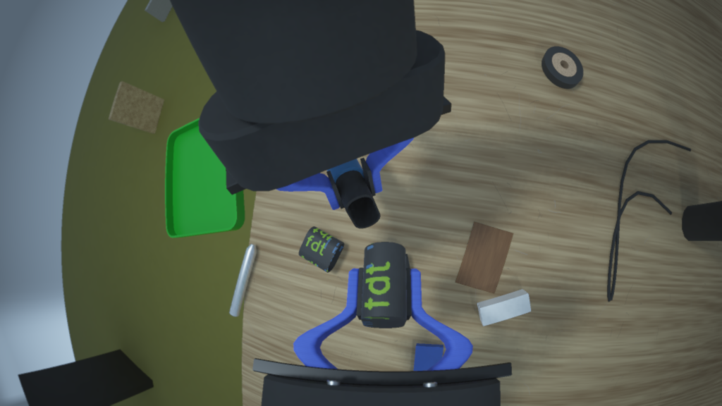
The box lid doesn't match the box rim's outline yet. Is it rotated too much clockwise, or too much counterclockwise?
It's rotated too much clockwise.
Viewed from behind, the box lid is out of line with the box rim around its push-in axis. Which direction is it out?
Clockwise
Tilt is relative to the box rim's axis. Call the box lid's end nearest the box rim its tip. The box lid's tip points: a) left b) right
b
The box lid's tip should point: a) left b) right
a
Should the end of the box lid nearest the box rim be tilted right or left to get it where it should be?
left
